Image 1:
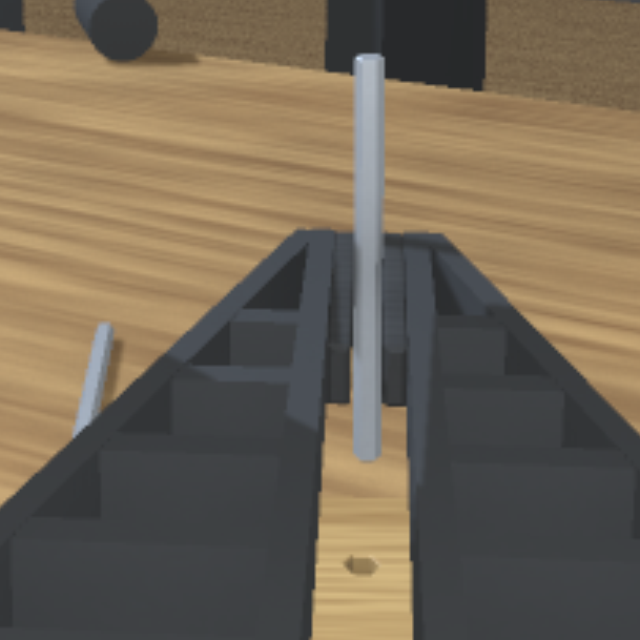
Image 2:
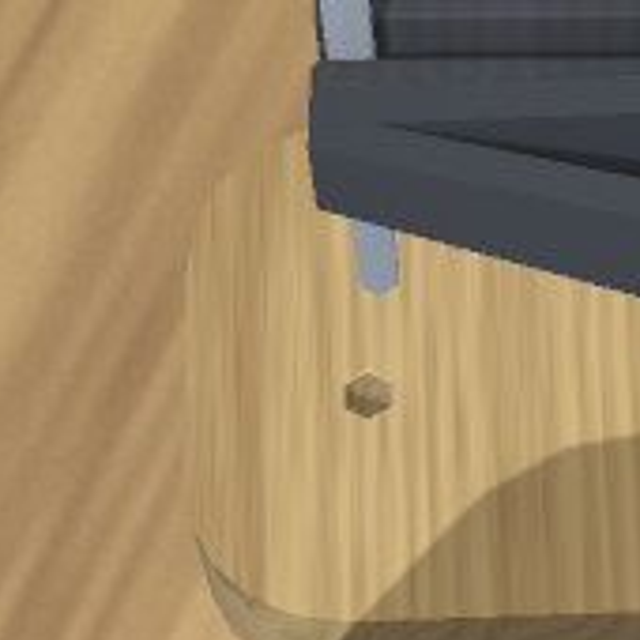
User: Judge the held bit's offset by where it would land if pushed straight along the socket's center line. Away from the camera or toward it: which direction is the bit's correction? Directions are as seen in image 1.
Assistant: Away from the camera.
